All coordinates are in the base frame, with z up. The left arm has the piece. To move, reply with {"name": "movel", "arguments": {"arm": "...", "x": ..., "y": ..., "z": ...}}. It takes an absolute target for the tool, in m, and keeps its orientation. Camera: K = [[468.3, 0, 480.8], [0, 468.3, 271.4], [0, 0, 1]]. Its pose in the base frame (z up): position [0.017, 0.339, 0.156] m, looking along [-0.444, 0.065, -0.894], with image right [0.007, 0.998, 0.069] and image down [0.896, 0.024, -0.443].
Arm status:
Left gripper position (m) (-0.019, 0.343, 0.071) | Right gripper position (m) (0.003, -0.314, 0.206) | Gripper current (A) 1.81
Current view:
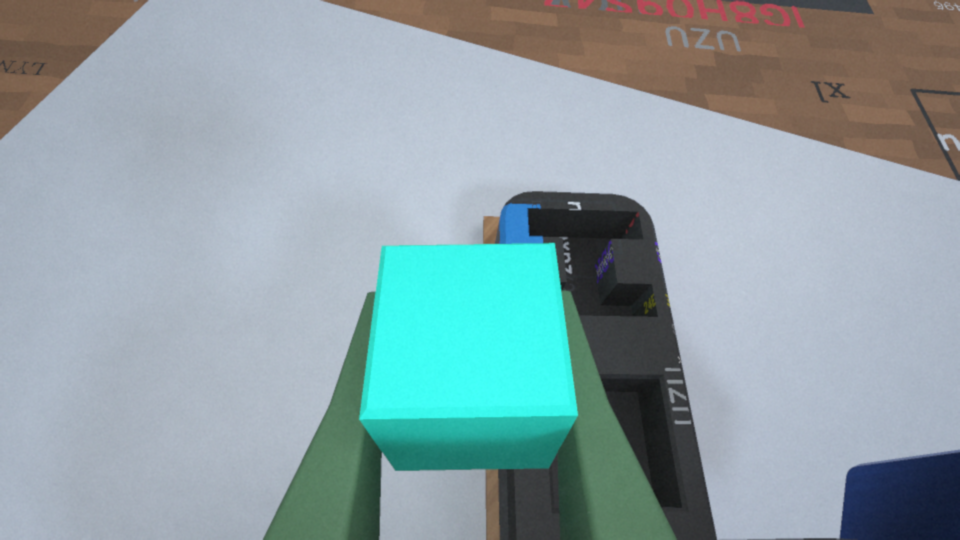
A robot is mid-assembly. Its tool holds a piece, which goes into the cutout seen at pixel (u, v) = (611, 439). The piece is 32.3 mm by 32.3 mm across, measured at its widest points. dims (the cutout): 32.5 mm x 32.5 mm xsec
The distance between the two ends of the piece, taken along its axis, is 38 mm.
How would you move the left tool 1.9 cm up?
{"name": "movel", "arguments": {"arm": "left", "x": -0.019, "y": 0.343, "z": 0.090}}
